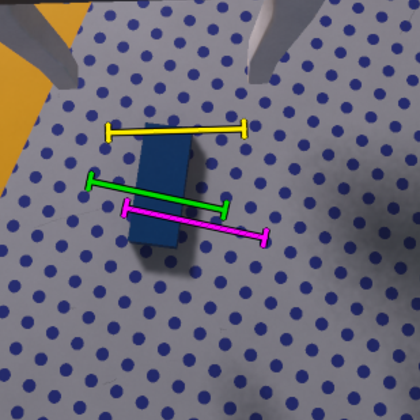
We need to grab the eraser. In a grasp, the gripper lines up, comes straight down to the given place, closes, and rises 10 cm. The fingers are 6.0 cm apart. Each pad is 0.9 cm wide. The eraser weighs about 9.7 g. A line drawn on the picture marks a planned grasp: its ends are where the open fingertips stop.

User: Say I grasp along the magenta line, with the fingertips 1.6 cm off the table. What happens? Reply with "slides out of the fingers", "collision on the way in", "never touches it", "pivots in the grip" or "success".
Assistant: never touches it
